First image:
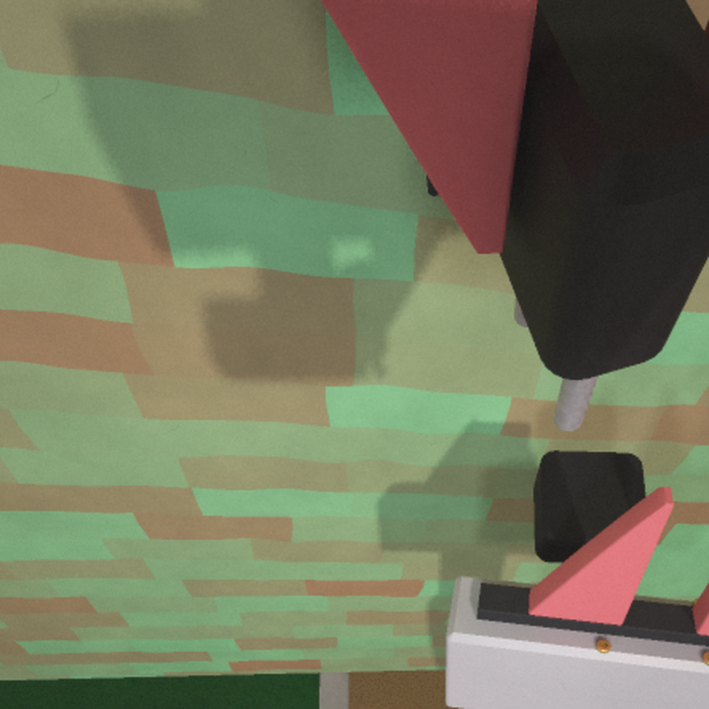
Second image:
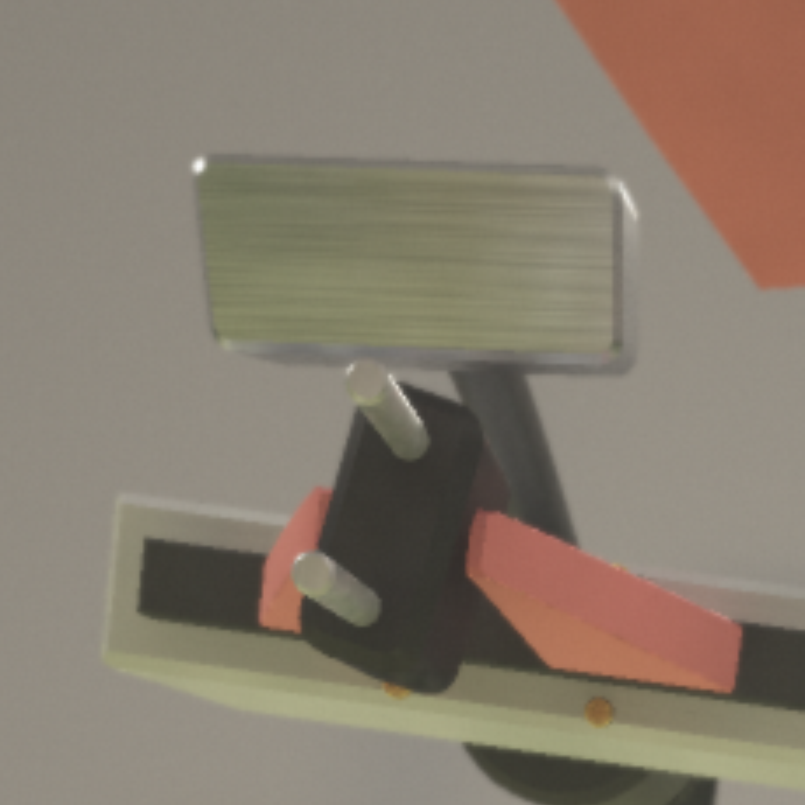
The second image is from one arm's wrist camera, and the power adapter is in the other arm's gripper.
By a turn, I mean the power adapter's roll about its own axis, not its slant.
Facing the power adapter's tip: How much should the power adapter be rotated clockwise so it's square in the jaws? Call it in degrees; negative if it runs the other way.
-10.2
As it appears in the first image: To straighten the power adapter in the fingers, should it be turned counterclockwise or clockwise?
clockwise
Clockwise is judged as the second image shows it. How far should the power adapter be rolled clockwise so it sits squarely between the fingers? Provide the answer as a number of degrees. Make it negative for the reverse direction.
-10.2
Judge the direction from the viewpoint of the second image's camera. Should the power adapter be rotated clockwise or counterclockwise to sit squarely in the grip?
counterclockwise
